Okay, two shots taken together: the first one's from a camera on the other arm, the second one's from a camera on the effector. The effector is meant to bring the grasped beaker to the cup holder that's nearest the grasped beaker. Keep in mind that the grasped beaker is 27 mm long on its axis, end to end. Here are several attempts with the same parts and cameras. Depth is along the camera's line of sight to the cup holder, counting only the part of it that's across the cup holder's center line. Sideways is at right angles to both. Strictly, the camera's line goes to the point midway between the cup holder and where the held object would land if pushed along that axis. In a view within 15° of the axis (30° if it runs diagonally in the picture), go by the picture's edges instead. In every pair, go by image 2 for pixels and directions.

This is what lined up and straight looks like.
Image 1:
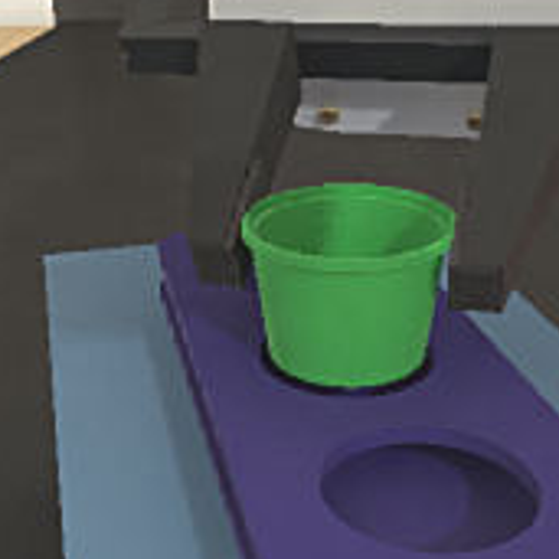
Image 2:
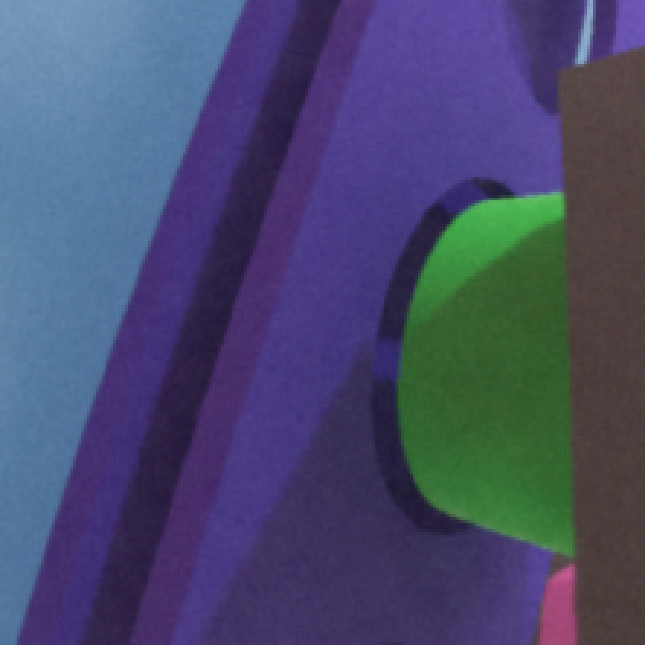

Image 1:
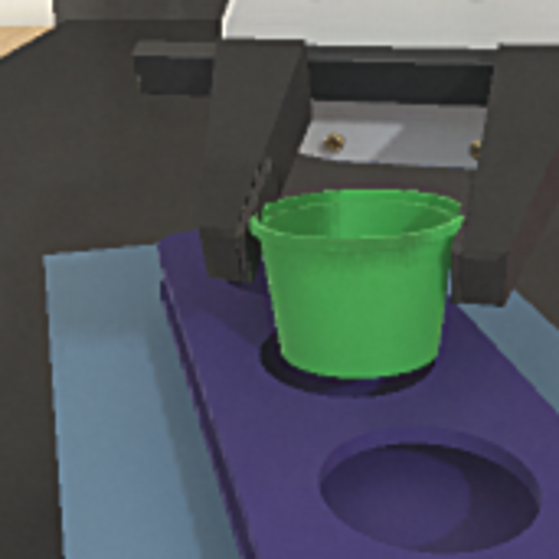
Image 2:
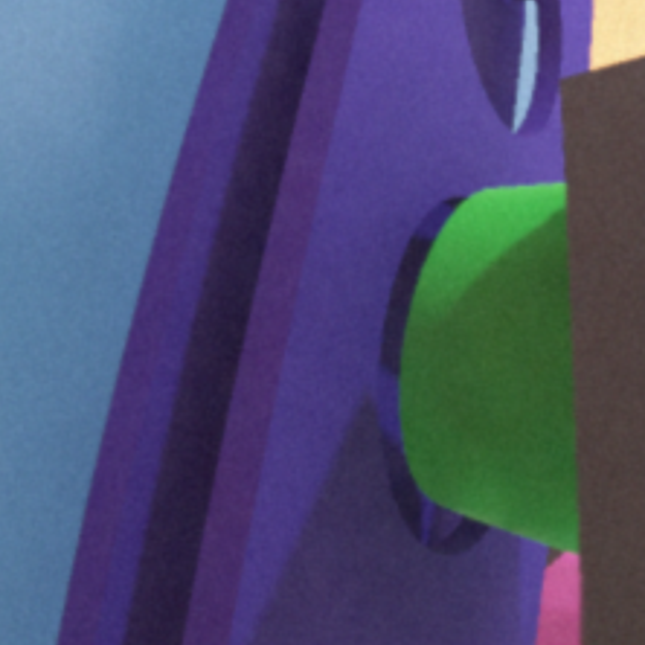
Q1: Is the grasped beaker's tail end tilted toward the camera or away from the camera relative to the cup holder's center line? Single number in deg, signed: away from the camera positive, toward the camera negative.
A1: -2
